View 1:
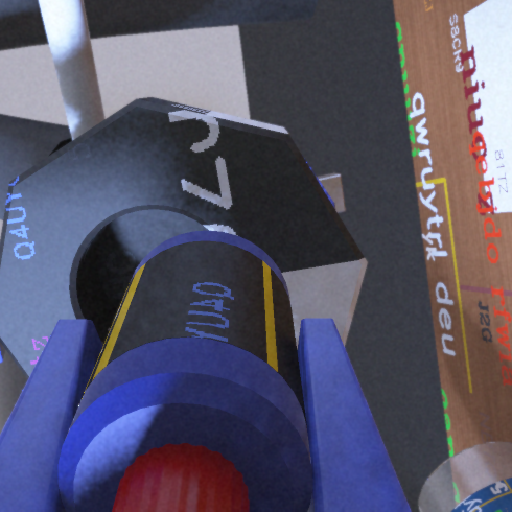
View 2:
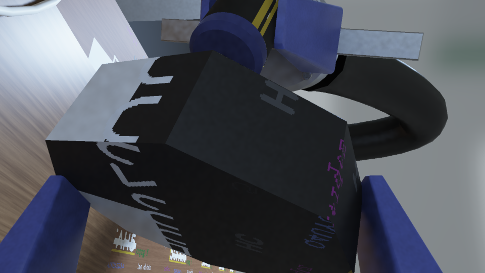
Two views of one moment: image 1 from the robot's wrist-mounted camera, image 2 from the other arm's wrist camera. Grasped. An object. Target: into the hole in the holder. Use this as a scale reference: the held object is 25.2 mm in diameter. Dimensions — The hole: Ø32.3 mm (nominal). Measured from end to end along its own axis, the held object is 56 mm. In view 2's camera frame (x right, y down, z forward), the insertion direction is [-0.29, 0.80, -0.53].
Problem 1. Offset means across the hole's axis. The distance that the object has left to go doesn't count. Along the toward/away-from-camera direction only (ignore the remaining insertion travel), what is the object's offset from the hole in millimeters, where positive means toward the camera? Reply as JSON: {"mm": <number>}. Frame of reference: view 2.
{"mm": 1}
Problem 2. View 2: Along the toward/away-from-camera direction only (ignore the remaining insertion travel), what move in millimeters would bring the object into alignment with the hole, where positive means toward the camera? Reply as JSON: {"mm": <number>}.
{"mm": -1}
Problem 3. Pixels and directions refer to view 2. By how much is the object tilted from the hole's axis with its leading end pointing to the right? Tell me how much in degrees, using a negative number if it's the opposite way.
-3
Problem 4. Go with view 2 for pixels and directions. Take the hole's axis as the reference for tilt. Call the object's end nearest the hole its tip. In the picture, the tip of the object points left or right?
left
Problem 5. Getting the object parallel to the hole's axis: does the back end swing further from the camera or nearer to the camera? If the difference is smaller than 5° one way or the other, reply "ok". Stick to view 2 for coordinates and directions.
Nearer
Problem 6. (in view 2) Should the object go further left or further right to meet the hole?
right
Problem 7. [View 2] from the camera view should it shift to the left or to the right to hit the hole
to the right
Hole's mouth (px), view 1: (155,289)
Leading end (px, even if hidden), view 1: (209,302)
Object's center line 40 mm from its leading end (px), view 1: (187,468)
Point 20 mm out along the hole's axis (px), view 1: (139,323)
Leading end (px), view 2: (223,59)
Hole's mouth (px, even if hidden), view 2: (236,152)
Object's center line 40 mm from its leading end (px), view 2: (258,1)
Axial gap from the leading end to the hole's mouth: 29 mm
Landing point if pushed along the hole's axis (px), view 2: (189,131)
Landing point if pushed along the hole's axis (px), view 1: (217,257)
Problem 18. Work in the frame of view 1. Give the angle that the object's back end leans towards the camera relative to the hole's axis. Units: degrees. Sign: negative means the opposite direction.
-7
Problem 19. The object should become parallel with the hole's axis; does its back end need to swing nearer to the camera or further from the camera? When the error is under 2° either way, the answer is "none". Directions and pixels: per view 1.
Nearer
